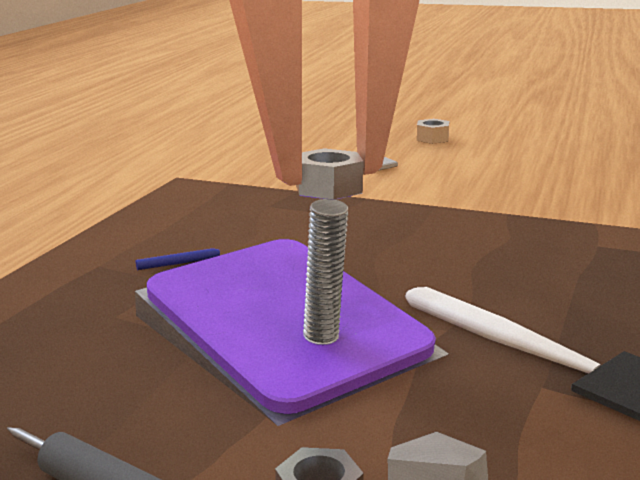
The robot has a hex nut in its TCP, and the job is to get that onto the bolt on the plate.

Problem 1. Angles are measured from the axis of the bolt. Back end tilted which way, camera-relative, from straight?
Away from the camera.
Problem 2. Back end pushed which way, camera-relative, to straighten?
Toward the camera.
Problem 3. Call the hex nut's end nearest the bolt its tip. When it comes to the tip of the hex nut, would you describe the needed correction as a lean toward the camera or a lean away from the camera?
Away
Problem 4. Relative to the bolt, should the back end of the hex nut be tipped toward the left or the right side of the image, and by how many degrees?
Toward the right side, 3.1 degrees
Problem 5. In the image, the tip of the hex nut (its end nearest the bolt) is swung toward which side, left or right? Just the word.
right
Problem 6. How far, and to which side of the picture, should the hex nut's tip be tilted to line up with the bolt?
3.1° to the left
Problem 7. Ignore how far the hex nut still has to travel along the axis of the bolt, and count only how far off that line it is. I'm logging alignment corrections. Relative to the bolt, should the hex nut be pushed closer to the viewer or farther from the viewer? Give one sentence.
It should be pushed closer to the viewer.
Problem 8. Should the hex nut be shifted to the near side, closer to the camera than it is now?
Yes
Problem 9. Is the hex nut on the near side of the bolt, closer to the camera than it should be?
No
